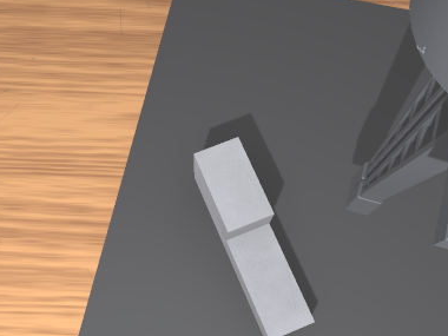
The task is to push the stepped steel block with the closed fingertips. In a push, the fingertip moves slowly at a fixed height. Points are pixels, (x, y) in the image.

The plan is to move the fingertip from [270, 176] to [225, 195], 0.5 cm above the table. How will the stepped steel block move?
It slides, and turns counterclockwise by about 20° (seen from above).

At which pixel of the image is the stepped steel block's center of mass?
[244, 227]

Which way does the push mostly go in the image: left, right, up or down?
left
